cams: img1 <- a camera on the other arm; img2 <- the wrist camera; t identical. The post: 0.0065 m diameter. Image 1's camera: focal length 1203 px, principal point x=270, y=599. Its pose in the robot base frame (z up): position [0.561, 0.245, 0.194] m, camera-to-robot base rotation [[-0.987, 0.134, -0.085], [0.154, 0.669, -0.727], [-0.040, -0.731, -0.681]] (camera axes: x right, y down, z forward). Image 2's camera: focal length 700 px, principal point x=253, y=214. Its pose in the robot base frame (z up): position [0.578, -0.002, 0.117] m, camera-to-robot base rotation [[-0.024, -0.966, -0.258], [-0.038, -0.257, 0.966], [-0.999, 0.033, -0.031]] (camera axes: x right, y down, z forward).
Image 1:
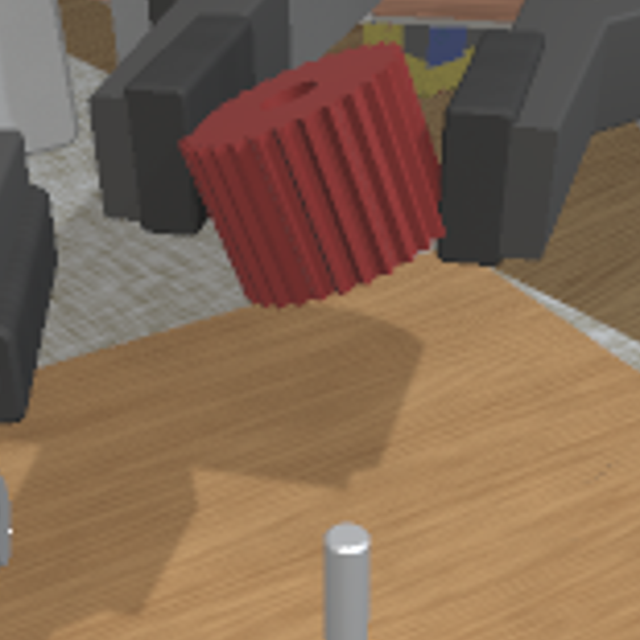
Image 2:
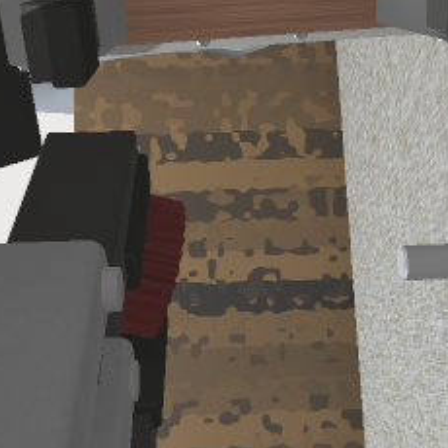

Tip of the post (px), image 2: x=400, y=263
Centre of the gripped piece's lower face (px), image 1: x=347, y=251
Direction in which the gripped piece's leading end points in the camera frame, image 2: [0.93, 0.23, 0.29]
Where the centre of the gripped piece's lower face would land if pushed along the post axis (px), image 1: x=346, y=539
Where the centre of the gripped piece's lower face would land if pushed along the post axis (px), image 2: x=400, y=260

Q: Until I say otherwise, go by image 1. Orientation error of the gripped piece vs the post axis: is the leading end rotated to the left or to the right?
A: Right
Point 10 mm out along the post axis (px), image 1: x=347, y=479
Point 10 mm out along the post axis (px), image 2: x=346, y=265

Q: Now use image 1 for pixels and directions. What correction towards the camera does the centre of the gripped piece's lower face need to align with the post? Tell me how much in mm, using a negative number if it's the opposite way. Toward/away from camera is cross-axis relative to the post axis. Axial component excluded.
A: -1
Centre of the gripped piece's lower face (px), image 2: x=165, y=268
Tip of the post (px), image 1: x=347, y=536
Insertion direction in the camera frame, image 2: [1.00, -0.03, 0.03]

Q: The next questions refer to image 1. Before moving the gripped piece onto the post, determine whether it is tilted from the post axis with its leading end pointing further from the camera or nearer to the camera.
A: Nearer

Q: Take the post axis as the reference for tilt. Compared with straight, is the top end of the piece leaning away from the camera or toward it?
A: Away

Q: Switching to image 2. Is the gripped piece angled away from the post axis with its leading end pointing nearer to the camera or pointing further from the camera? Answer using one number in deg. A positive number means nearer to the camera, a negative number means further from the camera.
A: -17

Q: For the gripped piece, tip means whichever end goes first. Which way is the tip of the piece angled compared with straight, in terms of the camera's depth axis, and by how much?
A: Away from the camera, 17°
